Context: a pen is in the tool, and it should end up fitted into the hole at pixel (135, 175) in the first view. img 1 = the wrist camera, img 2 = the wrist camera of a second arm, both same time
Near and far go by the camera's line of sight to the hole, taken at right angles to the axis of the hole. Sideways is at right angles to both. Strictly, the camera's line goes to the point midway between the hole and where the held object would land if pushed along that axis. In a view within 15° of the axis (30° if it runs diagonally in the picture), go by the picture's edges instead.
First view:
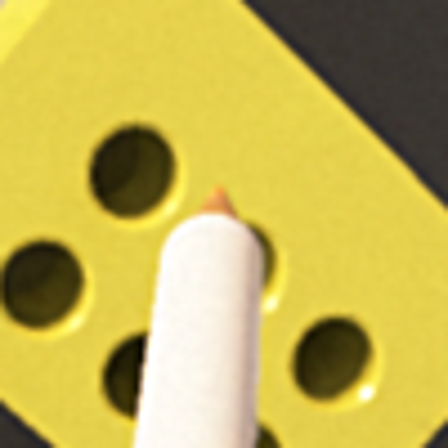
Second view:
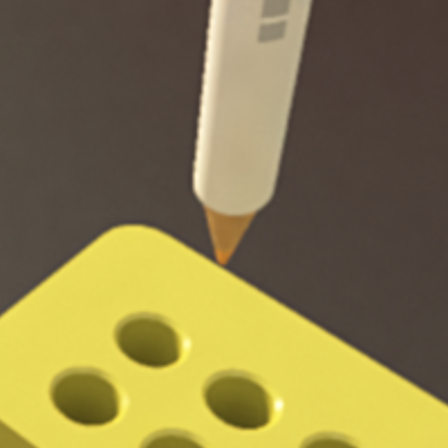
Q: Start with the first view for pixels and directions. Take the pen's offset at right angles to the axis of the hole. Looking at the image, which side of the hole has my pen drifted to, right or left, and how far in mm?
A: Right, 6.5 mm
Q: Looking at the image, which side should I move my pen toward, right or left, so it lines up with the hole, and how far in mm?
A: Left, 6.5 mm
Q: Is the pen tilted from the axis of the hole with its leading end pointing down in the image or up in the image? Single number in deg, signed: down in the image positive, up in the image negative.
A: -15
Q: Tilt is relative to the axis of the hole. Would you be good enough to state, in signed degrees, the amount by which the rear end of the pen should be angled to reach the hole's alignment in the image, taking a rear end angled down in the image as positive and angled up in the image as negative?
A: -15°
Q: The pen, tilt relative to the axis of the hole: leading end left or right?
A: right
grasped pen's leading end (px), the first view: (219, 190)
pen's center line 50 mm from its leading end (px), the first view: (201, 389)
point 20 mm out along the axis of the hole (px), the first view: (162, 190)
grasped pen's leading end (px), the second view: (222, 261)
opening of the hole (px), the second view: (151, 339)
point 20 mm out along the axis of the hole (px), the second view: (180, 250)
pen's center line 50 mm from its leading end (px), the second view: (254, 45)
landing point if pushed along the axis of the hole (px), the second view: (192, 343)
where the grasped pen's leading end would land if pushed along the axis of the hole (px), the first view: (190, 175)
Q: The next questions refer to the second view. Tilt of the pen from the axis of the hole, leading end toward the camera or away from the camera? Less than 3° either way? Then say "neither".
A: away
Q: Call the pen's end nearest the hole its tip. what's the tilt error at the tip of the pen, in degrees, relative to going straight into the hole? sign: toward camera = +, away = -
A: -18°
